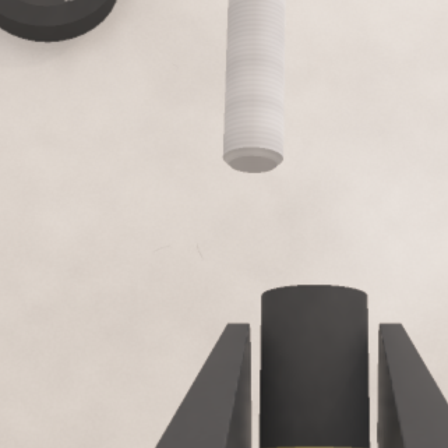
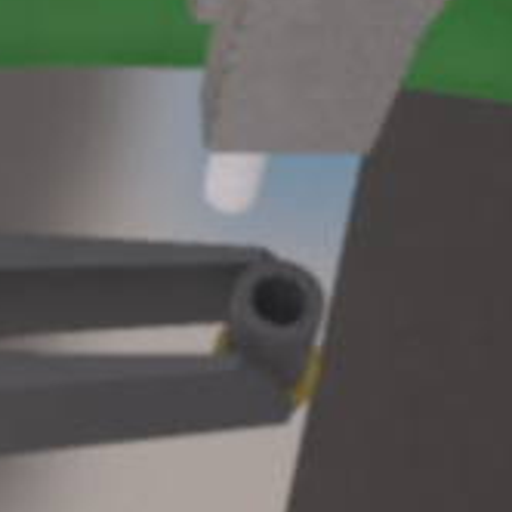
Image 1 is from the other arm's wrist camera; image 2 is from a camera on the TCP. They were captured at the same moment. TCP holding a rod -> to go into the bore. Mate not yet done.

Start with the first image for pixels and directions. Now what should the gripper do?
Tilt the rod's rear end 2.4° nearer to the camera, pivoting on its tip. Shift the rod 7 mm to the right and 9 mm further from the camera. Then push it straight in.
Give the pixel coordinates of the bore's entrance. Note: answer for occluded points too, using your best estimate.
[314, 296]
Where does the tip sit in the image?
[253, 164]
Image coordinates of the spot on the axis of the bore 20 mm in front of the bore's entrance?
[314, 139]
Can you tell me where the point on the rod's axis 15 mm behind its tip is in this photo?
[255, 48]
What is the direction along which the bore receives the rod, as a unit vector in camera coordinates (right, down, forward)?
[0.00, 0.95, -0.32]
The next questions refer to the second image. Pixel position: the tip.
[229, 193]
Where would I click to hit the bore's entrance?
[279, 299]
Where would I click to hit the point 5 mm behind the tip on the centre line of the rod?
[234, 174]
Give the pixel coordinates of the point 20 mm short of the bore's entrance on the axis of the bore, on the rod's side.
[296, 228]
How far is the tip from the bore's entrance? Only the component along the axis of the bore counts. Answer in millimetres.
13 mm
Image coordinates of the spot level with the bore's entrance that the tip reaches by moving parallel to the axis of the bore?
[221, 241]
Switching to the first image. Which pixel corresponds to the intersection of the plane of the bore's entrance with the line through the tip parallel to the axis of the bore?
[250, 278]
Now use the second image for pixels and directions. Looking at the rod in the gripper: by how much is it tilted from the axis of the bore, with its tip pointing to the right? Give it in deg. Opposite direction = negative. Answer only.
-2.4
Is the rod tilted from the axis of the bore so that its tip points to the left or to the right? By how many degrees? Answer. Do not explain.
left, 2.4°
